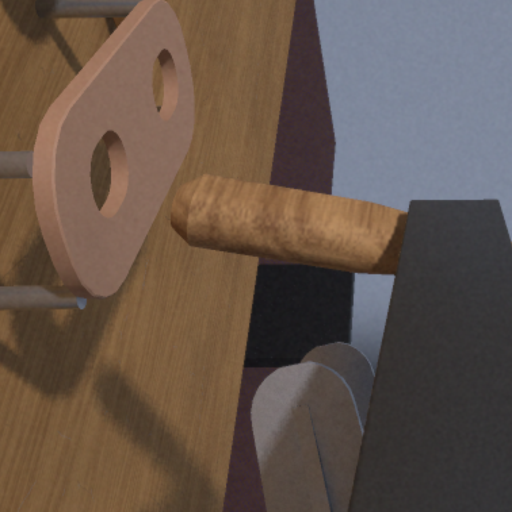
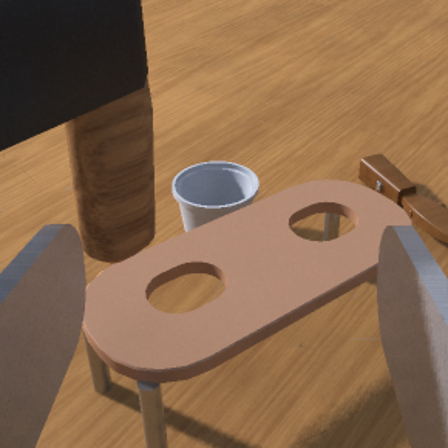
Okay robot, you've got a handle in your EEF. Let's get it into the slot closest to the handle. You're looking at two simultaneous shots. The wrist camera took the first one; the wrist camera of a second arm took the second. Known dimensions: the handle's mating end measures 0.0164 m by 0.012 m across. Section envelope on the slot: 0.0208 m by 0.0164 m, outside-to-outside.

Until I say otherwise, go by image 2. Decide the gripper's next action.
Tilt the handle's back end 3° left and 11° farther from the camera, pivoting on its leading end. Shift the handle 14.4 mm right and 5.5 mm farther from the camera. Then slide it straight in.

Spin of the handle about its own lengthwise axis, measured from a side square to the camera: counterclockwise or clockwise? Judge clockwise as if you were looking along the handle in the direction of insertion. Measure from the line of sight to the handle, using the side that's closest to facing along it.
counterclockwise
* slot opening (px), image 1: (110, 174)
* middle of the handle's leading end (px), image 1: (177, 206)
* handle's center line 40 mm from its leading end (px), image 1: (378, 239)
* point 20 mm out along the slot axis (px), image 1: (204, 172)
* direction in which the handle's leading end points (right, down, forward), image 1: [-0.98, -0.16, -0.10]
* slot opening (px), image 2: (186, 286)
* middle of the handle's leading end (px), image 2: (119, 248)
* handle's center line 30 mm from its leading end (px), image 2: (111, 142)
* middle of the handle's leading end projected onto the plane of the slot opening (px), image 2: (128, 309)
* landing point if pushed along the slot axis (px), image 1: (84, 207)

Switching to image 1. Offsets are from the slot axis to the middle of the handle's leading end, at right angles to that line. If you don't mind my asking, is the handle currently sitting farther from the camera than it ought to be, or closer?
closer

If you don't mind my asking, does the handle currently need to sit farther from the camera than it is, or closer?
farther
